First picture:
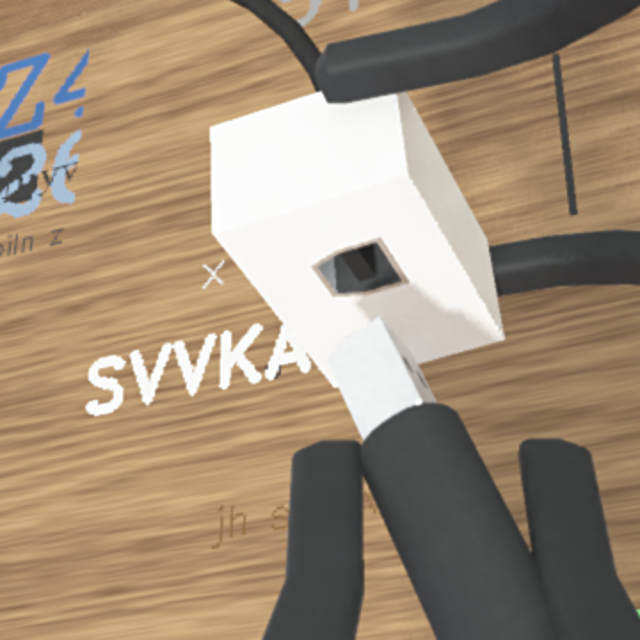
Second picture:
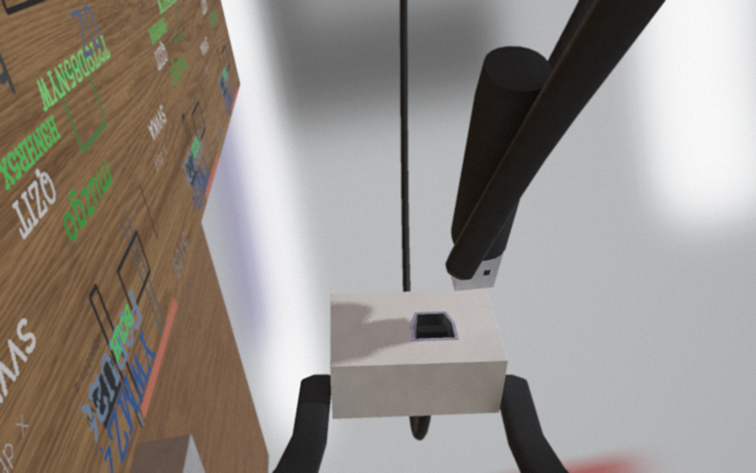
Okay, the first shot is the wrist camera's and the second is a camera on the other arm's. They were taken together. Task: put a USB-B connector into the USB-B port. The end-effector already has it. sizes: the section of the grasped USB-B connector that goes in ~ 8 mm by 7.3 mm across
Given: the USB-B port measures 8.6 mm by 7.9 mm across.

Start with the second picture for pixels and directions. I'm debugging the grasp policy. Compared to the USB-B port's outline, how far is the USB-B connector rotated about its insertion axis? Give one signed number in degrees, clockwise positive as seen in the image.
-4.8°
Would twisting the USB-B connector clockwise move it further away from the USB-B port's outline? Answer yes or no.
No
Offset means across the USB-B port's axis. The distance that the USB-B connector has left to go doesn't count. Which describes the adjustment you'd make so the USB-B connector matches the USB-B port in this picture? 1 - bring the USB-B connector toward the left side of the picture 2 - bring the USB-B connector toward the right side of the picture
1
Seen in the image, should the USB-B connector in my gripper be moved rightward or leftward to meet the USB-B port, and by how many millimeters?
Leftward, 7 mm
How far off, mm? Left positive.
-7 mm
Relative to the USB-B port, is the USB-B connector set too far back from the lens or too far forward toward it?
Too far forward toward the lens, 1 mm.
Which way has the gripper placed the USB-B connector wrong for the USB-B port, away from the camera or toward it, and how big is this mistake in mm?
Toward the camera, 1 mm.
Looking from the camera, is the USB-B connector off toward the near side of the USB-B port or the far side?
Near side
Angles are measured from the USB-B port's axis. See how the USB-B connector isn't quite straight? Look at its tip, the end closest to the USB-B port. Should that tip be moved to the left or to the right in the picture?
Right
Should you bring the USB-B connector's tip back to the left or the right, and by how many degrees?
The right, 3.3°
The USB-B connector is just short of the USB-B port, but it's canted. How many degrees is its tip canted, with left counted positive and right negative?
+3.3°
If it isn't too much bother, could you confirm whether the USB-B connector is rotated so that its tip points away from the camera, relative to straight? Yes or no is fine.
Yes
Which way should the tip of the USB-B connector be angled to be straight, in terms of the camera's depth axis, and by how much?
Toward the camera, 16.9°
